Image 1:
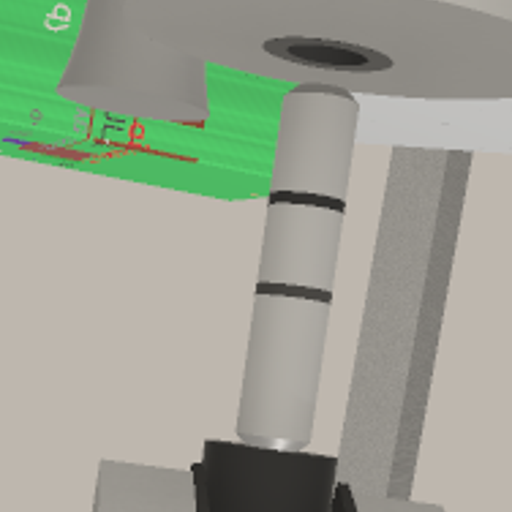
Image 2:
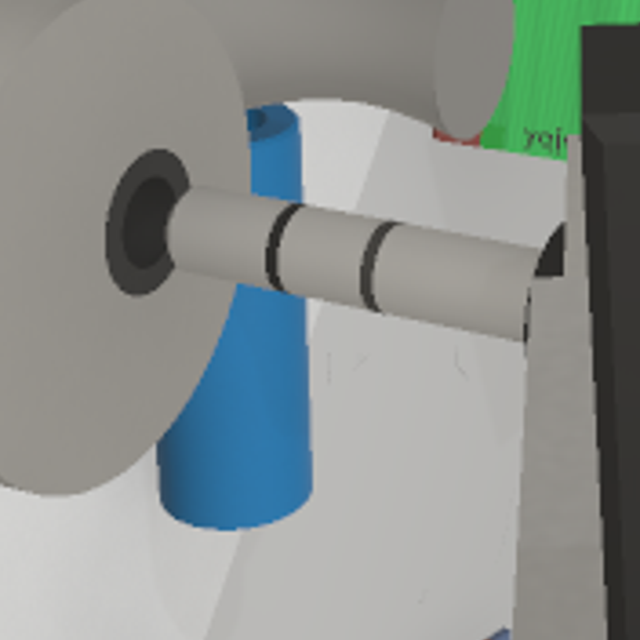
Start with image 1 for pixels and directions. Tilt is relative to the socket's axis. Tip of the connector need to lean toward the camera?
Yes
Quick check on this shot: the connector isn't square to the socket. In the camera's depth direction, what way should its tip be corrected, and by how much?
Toward the camera, 2°
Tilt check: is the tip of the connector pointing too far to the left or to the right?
left
